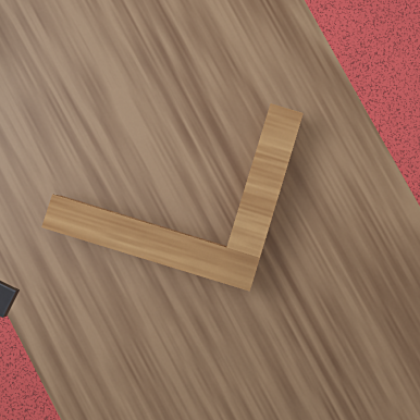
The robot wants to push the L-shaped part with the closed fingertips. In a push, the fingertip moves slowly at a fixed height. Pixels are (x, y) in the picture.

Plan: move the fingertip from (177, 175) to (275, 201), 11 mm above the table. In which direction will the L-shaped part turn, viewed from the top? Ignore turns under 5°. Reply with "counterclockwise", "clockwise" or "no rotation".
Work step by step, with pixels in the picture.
In the picture, it goes mostly right.
The center of mass is at (199, 216).
The push's line passes above the center of mass.
Pushing right, above the center of mass, turns it clockwise.
Answer: clockwise
